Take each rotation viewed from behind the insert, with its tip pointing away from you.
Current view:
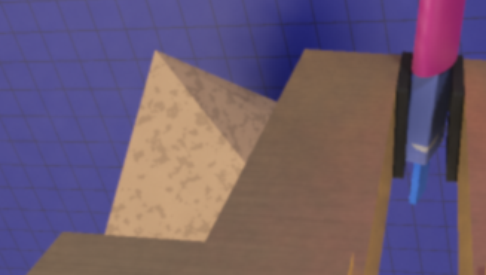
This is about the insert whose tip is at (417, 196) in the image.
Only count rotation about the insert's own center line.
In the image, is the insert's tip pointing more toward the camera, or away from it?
Away

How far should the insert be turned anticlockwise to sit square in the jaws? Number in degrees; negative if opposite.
+16
